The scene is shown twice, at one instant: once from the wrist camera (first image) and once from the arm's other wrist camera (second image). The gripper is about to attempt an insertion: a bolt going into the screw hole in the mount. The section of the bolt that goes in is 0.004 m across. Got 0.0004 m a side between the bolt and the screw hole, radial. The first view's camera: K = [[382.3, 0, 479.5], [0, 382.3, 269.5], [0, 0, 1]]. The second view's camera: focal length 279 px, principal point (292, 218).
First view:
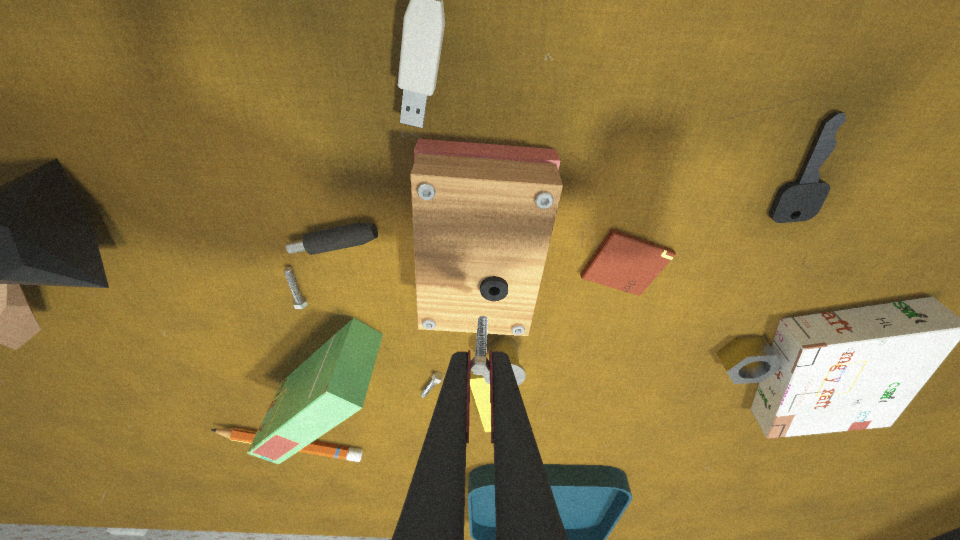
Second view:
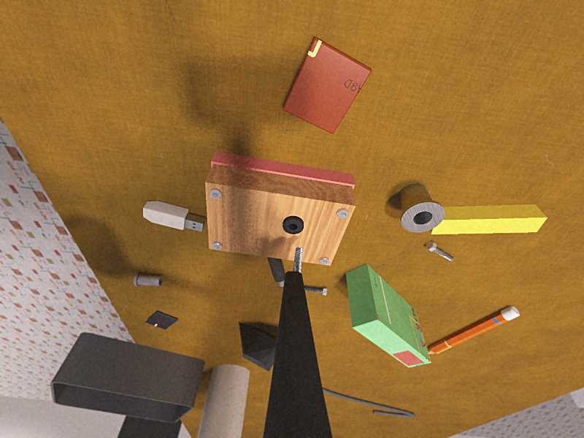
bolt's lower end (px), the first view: (482, 319)
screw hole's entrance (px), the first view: (494, 291)
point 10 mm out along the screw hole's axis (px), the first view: (494, 308)
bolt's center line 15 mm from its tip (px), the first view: (481, 347)
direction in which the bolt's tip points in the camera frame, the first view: [0.05, -0.59, 0.81]
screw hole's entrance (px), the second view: (293, 226)
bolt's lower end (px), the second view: (299, 249)
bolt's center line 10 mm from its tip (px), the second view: (297, 264)
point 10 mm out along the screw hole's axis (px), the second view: (292, 240)
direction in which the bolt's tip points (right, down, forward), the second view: [0.11, -0.69, 0.71]
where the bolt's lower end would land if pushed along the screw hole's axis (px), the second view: (299, 233)
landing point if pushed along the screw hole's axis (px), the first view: (483, 298)
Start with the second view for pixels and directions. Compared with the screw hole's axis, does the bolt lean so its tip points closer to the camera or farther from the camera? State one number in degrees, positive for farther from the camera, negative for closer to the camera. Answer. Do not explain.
-1
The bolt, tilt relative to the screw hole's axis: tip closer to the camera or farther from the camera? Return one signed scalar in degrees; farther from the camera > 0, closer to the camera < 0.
-1
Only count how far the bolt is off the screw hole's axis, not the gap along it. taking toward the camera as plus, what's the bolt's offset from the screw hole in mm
-5 mm
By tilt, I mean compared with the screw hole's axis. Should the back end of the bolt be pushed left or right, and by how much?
Right, 4°
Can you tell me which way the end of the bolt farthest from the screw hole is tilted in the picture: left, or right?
Left
